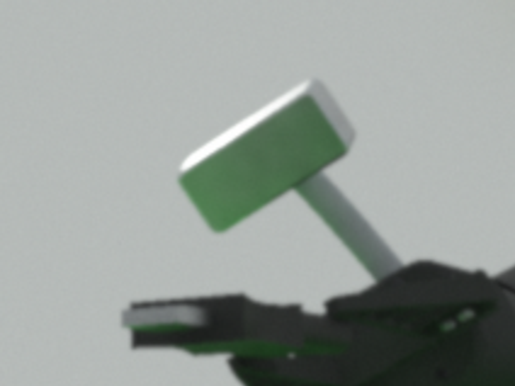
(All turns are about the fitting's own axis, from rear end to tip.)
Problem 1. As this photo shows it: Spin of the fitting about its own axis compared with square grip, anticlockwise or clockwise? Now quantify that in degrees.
clockwise, 24°
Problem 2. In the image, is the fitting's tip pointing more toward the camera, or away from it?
toward
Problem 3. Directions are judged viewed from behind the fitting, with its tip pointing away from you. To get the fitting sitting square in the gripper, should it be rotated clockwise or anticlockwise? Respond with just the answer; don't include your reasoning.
clockwise
